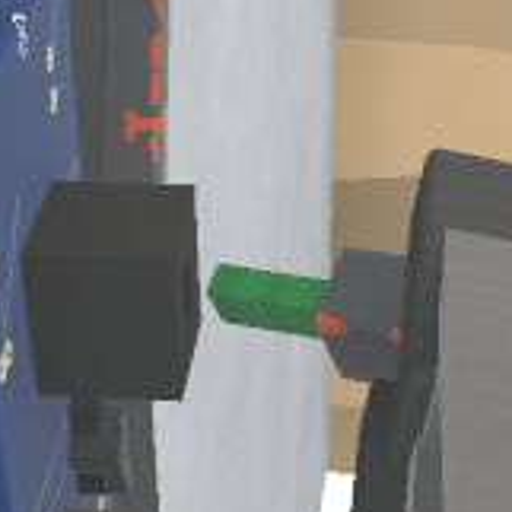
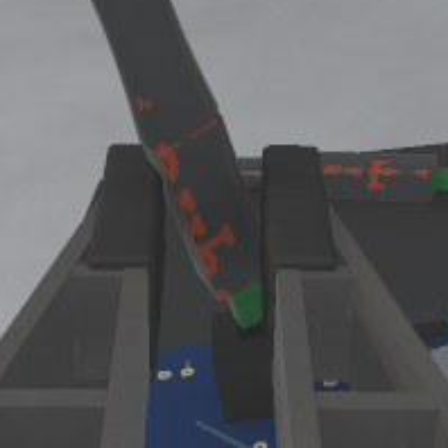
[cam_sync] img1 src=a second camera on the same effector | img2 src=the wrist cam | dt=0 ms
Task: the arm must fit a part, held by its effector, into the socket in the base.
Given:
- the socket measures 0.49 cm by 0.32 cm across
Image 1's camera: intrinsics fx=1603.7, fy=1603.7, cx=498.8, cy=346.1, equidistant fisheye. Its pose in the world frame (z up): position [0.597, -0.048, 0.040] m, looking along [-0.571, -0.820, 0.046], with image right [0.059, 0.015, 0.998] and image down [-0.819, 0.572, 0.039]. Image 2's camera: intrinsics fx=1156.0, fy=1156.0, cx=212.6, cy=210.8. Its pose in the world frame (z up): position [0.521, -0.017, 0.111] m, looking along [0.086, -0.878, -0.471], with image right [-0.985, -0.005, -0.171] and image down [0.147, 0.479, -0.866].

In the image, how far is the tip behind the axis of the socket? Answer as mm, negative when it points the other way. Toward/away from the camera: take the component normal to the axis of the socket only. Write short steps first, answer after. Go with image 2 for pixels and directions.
Image 2: tip at (252, 315), socket at (256, 329)
Image 1: tip at (219, 292), socket at (188, 292)
Let g be the gap along the axis, d the offset away from image 2's camera, and s the offset to the right in image 2
s ≈ -0.2 mm
In image 2 it looks 1.9 mm out along the axis: 0.83 g + 0.56 d = 1.9
In image 1 it looks -0.1 mm across the axis (down is positive): -0.61 d + 0.79 s = -0.1
Solving: g = 2.4 mm, d = -0.1 mm
=> -0.1
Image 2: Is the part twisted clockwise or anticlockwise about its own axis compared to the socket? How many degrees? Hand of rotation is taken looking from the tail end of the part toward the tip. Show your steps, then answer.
Across its tip, its midline runs from (239, 323) to (265, 306)
Matched to the socket, that would run from (237, 318) to (268, 312)
So it's rolled about 26° anticlockwise
=> anticlockwise, 26°
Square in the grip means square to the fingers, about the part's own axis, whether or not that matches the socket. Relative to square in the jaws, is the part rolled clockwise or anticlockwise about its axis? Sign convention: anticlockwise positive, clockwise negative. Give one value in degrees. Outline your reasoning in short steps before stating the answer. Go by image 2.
Across its tip, its midline runs from (239, 323) to (265, 306)
Square in the fingers, that would run from (237, 317) to (268, 313)
So it's rolled about 30° anticlockwise
=> 30
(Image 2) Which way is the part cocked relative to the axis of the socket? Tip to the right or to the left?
right
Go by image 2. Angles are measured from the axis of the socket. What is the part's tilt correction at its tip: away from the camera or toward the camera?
The tip needs 19° toward the camera.
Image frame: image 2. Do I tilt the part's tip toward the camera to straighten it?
Yes.
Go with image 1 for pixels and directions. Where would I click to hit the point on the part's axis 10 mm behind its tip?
(342, 313)
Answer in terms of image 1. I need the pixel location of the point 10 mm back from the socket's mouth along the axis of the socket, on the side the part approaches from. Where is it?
(321, 297)
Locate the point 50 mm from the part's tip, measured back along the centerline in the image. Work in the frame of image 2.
(145, 36)
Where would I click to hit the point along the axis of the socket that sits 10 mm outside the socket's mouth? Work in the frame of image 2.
(244, 267)
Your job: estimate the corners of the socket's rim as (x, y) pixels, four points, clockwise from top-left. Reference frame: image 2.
(238, 325), (273, 320), (274, 333), (239, 338)
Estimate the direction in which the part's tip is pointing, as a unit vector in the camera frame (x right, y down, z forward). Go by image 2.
[0.25, 0.64, 0.73]
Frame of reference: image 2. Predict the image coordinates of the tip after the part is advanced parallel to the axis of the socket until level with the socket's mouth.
(255, 330)
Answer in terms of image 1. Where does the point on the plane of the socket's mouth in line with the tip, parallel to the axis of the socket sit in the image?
(187, 291)
